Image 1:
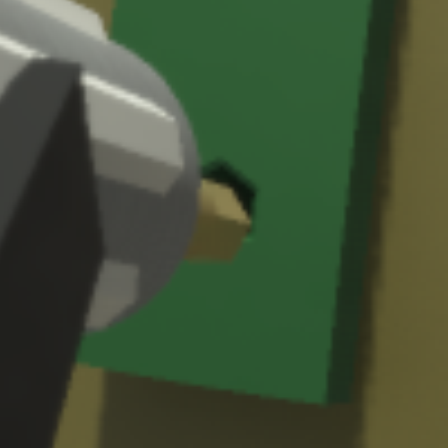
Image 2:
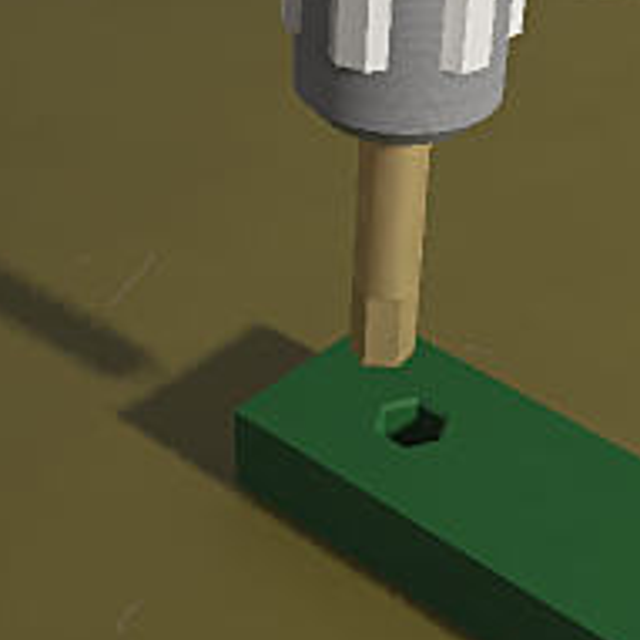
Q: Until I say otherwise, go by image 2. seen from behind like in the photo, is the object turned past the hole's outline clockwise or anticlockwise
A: clockwise
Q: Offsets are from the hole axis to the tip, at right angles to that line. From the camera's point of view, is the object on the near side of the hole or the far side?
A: The near side.
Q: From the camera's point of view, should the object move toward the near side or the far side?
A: Toward the far side.
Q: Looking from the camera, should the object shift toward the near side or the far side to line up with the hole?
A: Far side
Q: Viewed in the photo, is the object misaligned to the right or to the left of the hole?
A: Left
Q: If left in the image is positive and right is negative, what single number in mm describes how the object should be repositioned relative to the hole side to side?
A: -4 mm
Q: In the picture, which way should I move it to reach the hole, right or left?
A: right
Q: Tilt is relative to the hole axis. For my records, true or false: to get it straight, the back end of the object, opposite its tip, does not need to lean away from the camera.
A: True
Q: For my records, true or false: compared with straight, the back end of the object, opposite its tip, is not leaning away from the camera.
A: False
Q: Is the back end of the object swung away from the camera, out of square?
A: Yes
